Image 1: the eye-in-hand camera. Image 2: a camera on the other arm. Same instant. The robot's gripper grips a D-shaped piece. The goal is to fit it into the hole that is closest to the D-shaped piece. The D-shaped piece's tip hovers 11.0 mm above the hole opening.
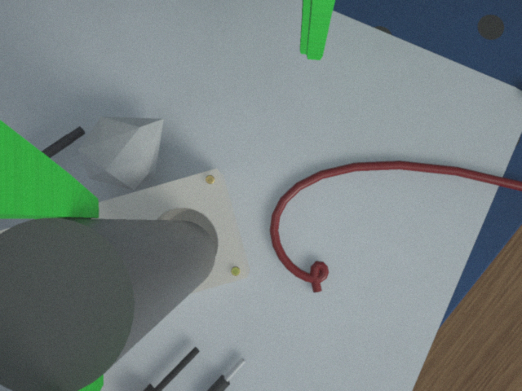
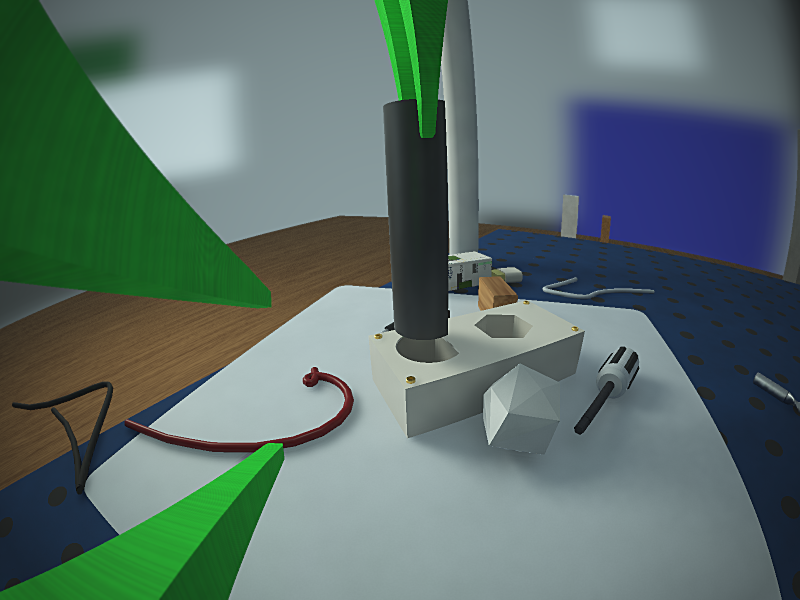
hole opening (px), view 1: (181, 243)
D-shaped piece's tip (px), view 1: (180, 255)
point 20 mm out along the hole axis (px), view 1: (173, 245)
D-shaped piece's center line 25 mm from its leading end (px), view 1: (169, 259)
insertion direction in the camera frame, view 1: [0.03, 0.07, 1.00]
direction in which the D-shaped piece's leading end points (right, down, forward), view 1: [0.03, 0.07, 1.00]
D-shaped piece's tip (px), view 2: (424, 325)
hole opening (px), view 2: (429, 344)
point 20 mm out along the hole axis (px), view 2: (428, 316)
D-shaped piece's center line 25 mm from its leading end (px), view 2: (423, 289)
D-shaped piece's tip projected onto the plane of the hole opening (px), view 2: (424, 340)
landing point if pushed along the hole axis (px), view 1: (185, 253)
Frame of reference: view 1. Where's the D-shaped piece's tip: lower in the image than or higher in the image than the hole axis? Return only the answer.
lower
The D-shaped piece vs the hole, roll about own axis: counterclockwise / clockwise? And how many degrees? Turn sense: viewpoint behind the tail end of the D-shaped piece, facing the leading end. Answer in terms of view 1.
13 degrees clockwise
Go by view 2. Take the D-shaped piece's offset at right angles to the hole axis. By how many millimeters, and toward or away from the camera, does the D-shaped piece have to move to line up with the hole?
5.6 mm toward the camera.
